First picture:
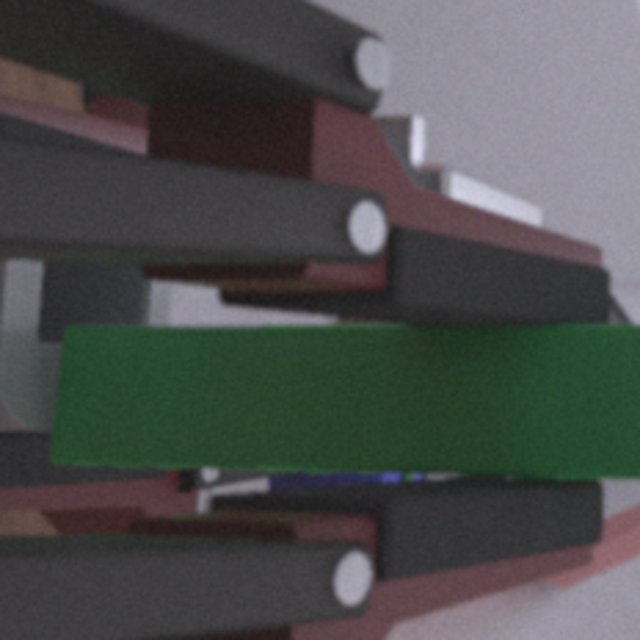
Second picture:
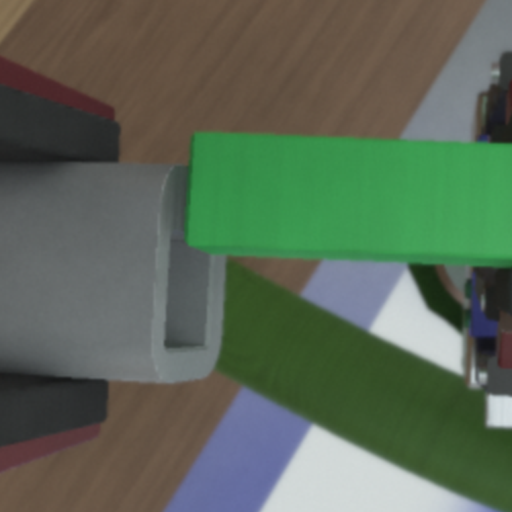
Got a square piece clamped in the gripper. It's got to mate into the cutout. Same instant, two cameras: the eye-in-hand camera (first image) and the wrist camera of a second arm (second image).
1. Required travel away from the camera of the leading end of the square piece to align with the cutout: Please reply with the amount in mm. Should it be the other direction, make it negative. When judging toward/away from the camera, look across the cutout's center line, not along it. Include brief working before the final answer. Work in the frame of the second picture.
The second picture: leading end at [199, 195], cutout at [191, 292]
The first picture: leading end at [112, 398], cutout at [99, 279]
Let g be the gap along the axis, d the offset away from the second picture's camera, and s the offset downward in the second picture
s ≈ -15.8 mm
In the second picture it looks 0.5 mm out along the axis: 0.93 g + 0.38 d + 0.02 s = 0.5
In the first picture it looks 1.3 mm out along the axis: 0.78 g - 0.62 d + 0.04 s = 1.3
Solving: g = 1.4 mm, d = -1.3 mm
=> 1.3
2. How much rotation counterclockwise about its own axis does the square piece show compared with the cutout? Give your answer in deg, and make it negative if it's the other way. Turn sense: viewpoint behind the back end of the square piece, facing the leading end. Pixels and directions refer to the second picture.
-2
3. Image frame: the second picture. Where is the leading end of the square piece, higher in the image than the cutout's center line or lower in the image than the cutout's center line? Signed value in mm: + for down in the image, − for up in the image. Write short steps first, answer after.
Leading end at [199, 195], cutout at [191, 292]
Gap along the axis ≈ 1.4 mm
Pushed straight in, it lands at [191, 195]
Its miss has a component of 97.0 px up in the image
Scale that way ≈ 6.13 px/mm
Offset = 97.0 / 6.13 = 15.8 mm
=> -15.8
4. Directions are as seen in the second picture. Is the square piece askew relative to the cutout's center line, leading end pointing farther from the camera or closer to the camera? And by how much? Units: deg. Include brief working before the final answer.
If it were straight, the square piece would be seen about 68° from end-on
It's seen about 76° from end-on
Its back end leans 76 - 68 = 8° farther from the camera, so its leading end points closer to the camera
=> Closer, 8°
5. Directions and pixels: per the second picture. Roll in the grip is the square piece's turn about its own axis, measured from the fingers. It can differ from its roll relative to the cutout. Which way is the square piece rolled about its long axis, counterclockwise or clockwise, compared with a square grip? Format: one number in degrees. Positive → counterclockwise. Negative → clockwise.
-4
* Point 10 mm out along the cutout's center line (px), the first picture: [170, 280]
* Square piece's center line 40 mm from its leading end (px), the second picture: [445, 205]
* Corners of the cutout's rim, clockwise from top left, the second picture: [172, 233], [214, 241], [208, 346], [165, 349]
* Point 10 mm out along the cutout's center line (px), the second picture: [249, 294]
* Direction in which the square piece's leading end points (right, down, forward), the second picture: [-1.00, -0.04, 0.04]
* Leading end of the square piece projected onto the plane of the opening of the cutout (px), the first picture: [102, 398]
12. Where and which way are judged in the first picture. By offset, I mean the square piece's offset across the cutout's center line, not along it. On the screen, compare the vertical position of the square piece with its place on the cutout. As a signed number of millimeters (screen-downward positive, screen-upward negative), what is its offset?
+15.9 mm
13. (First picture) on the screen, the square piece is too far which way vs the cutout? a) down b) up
a
